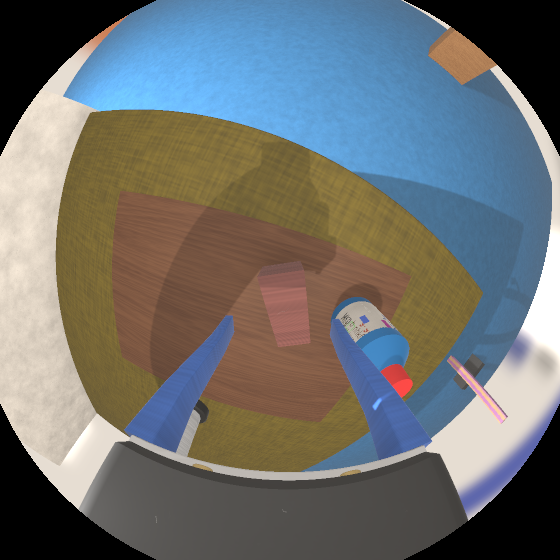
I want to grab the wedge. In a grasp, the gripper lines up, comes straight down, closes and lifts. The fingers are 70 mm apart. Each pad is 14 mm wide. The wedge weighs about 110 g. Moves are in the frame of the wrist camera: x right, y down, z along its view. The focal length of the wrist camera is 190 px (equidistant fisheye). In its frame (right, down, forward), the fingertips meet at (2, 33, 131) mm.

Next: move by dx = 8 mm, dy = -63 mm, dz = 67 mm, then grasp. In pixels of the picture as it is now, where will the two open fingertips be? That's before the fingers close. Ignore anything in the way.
(256, 250) and (321, 252)

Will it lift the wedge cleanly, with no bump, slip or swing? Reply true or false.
false
